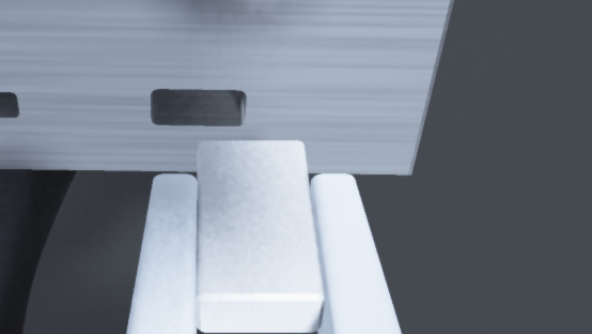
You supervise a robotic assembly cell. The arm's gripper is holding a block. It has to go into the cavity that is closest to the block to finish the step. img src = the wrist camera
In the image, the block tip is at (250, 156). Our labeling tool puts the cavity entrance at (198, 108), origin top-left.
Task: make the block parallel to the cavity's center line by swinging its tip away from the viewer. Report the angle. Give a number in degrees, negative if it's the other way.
0
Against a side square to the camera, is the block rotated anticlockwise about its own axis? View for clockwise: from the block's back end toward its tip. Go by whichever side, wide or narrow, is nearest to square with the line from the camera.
No
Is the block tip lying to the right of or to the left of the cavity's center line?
Right
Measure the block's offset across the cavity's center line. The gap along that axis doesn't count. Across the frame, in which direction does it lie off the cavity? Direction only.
right
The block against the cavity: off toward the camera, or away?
toward the camera
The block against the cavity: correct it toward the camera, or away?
away
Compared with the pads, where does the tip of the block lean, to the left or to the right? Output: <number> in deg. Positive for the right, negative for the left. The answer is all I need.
0
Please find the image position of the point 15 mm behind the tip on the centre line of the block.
(255, 244)
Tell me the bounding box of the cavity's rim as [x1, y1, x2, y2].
[150, 88, 247, 126]
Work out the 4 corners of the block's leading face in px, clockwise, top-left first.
(201, 140), (300, 140), (297, 171), (201, 171)
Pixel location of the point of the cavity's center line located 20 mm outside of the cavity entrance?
(197, 204)
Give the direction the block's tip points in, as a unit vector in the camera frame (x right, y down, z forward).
[0.00, -0.61, 0.79]
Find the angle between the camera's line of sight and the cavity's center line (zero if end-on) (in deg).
41
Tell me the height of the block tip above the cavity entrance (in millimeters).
17.1
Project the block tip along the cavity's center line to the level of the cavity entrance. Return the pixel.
(245, 76)
